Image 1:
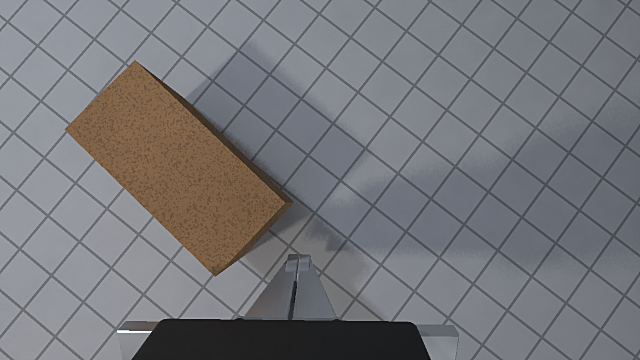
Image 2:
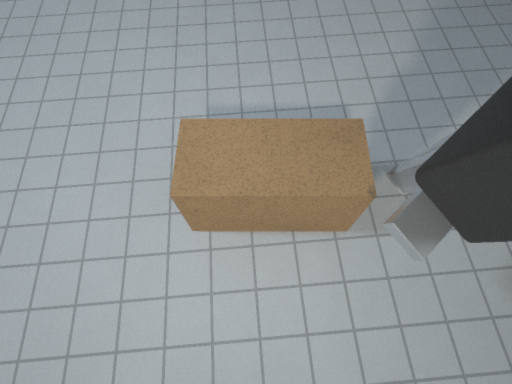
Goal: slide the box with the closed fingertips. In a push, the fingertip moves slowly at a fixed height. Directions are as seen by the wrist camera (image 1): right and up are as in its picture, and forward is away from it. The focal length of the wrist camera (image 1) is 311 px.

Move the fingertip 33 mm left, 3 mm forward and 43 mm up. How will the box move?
It slides, and turns counterclockwise by about 10° (seen from above).

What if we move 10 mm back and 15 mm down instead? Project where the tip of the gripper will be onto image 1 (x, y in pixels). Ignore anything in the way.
(298, 301)

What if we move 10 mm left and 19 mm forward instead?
(284, 258)

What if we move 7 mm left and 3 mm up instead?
(286, 262)

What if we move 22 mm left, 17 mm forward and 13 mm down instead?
(264, 280)

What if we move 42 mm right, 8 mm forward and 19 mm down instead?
(372, 296)
